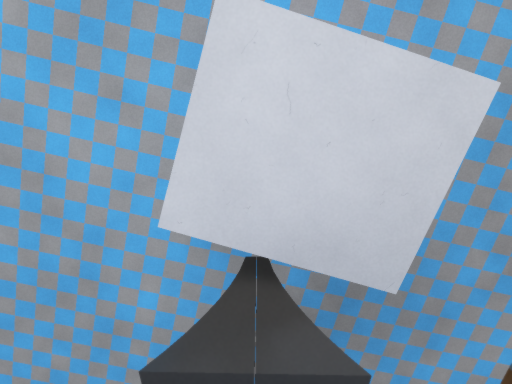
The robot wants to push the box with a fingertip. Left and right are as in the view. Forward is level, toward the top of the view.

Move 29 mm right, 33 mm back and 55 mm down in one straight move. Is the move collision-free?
Yes.

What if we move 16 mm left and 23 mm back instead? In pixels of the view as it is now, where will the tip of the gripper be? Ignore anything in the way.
[215, 319]

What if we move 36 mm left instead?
[160, 267]

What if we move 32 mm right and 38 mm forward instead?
[347, 171]

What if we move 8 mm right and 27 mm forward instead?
[277, 201]
